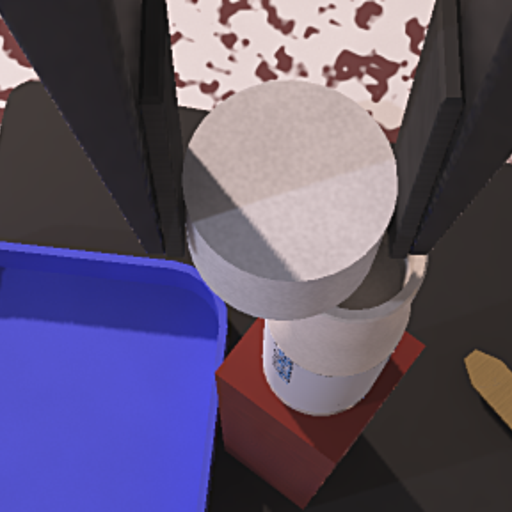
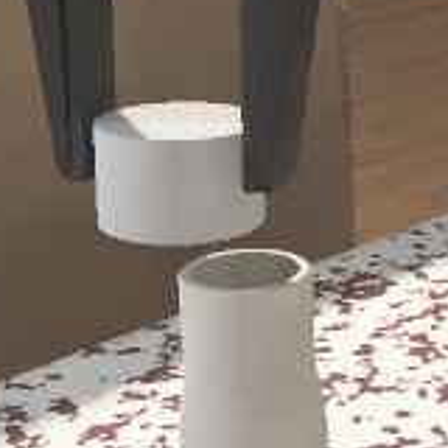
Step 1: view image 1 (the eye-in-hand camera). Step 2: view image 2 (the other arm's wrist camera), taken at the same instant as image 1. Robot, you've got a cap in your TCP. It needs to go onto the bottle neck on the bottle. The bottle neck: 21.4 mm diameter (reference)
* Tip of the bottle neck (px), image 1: [355, 251]
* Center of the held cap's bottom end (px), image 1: [282, 229]
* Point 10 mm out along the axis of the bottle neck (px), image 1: [363, 227]
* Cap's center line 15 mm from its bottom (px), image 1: [289, 184]
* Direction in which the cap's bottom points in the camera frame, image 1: [-0.01, 0.19, 0.98]
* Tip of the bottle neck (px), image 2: [245, 270]
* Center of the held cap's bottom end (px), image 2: [181, 220]
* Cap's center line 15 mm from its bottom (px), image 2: [179, 130]
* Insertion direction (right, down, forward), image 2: [0.02, 0.96, 0.28]
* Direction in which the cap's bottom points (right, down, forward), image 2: [-0.01, 0.97, 0.25]
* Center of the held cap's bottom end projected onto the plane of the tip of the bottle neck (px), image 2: [184, 263]
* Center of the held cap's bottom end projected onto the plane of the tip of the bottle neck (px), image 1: [280, 247]
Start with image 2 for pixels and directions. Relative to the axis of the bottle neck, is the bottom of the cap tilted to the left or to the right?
Left
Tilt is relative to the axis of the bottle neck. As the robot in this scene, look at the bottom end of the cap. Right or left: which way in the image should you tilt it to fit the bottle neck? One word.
right
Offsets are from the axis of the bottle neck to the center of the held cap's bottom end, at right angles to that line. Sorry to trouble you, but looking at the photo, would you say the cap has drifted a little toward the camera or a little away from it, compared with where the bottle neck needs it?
away
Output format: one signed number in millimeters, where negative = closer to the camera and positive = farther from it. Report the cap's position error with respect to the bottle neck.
4.9
